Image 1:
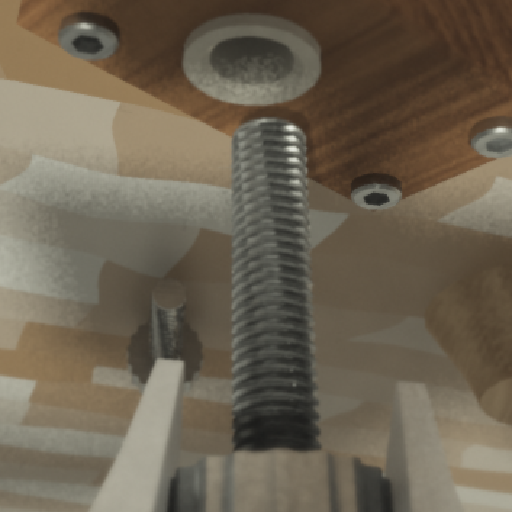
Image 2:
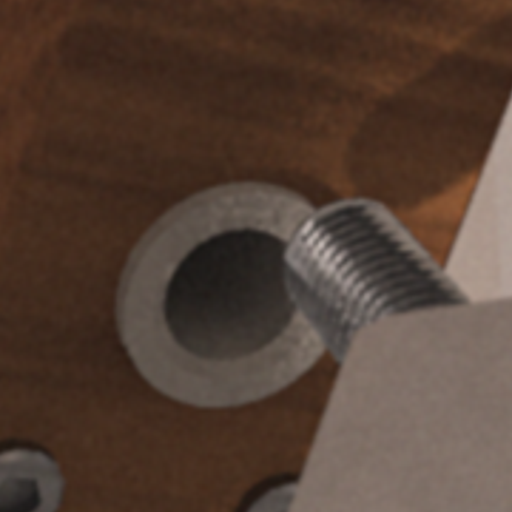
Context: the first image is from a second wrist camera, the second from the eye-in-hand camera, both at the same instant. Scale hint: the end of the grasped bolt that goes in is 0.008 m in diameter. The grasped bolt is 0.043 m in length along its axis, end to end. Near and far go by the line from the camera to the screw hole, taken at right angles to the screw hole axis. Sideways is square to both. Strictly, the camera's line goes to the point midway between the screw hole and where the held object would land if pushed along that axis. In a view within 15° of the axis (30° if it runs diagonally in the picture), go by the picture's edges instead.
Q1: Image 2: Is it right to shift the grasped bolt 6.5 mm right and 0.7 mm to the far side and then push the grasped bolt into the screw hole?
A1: Not yet. That move goes the wrong way. Tilt the grasped bolt's back end 3.4 degrees to the far side, pivoting on its leading end. Shift the grasped bolt 6.5 mm left and 0.7 mm to the far side. Then push it straight in.
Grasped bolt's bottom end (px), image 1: (268,137)
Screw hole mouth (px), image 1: (251,67)
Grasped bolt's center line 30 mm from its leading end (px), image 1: (275,418)
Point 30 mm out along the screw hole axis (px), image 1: (237,346)
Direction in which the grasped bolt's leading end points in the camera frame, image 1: [0.00, -0.78, 0.62]
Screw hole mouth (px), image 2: (239,301)
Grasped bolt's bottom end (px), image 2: (344,257)
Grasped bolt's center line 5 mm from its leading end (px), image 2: (371,292)
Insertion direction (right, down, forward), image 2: [-0.45, -0.33, 0.83]
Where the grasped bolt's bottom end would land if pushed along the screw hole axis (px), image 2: (317,226)
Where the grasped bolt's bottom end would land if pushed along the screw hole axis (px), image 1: (269,101)

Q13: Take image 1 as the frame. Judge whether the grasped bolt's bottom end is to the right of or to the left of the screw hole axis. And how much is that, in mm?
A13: Right, 2.1 mm

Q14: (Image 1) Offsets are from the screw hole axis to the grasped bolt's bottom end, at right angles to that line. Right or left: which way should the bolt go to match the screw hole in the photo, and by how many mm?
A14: Left, 2.1 mm

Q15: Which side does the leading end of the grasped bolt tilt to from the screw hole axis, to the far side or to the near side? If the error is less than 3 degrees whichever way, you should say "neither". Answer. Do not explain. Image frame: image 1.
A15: neither

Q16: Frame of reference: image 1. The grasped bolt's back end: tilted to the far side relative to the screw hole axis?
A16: No
